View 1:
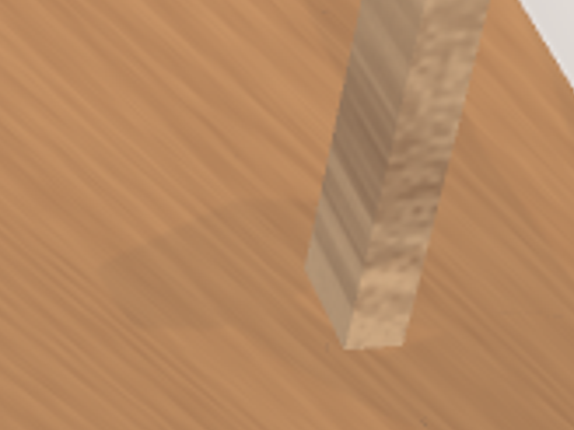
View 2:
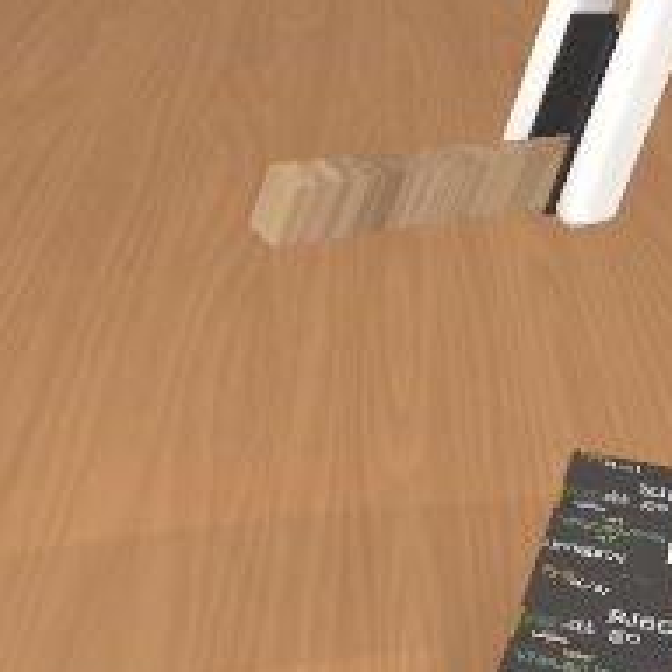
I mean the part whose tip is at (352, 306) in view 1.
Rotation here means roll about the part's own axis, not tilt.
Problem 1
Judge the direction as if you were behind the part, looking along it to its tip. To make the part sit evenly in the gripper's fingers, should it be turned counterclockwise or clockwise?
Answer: Clockwise
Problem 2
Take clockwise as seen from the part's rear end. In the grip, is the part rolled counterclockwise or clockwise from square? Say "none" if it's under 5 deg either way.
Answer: Counterclockwise
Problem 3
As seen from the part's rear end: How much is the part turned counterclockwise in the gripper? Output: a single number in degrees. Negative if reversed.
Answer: 7
